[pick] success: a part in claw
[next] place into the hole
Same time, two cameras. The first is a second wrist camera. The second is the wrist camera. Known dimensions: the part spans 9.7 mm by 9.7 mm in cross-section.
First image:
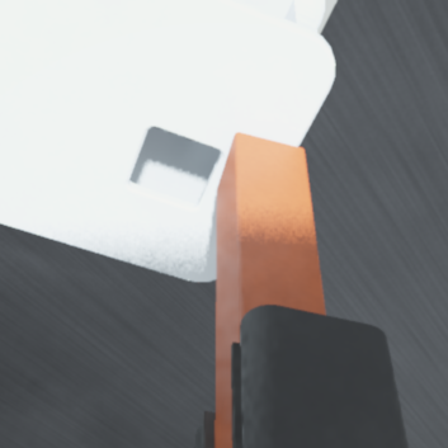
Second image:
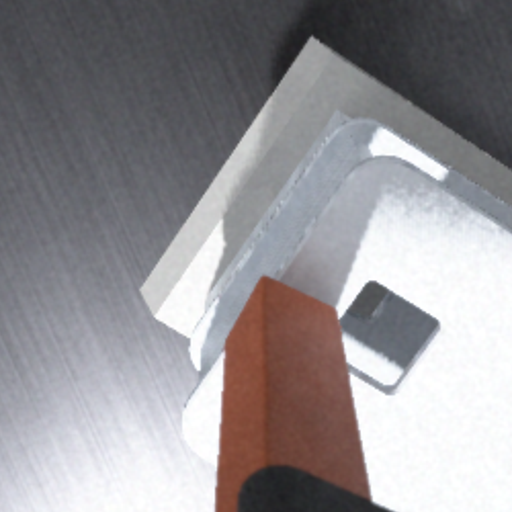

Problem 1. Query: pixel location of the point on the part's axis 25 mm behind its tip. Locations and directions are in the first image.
(266, 291)
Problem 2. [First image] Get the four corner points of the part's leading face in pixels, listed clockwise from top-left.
(235, 129), (305, 147), (282, 206), (215, 190)
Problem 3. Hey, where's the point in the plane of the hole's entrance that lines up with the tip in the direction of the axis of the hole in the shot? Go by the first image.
(259, 168)
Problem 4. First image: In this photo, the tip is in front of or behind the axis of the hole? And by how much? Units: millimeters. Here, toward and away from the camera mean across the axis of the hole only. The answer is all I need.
In front, 0.8 mm
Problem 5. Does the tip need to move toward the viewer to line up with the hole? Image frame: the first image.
No
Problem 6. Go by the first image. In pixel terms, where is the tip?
(259, 169)
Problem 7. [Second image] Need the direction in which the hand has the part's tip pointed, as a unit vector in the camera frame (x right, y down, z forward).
[-0.01, -0.23, 0.97]
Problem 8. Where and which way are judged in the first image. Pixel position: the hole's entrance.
(174, 170)
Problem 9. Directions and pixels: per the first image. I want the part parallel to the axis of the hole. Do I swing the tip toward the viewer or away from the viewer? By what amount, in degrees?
Toward, 2°
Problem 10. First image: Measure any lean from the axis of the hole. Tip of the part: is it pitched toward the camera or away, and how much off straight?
Away, 2°
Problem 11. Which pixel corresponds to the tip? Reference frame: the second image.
(280, 325)
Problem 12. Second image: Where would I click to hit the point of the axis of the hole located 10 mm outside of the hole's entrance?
(398, 385)
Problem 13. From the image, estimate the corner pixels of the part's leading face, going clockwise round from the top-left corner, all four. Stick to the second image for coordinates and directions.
(262, 272), (339, 308), (299, 377), (223, 342)
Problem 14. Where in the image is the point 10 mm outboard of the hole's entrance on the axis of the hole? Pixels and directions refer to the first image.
(170, 217)
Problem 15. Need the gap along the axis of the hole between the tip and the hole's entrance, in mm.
0.3 mm
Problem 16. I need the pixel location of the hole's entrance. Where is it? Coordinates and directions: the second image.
(382, 337)
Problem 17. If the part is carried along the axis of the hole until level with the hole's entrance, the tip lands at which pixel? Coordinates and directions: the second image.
(280, 324)
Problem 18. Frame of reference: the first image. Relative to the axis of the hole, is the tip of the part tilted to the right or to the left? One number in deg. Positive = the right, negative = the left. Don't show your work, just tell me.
-1
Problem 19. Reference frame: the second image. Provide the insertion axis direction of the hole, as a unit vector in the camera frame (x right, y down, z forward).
[-0.03, -0.19, 0.98]
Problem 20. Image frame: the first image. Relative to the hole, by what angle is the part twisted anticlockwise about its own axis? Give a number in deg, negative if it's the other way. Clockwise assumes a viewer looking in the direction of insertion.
6
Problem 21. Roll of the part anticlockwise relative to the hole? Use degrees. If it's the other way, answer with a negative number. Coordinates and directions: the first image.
6
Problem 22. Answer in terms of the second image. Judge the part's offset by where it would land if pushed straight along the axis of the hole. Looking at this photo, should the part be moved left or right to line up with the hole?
It should be moved right.
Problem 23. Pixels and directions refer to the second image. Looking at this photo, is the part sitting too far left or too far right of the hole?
It's sitting too far left.
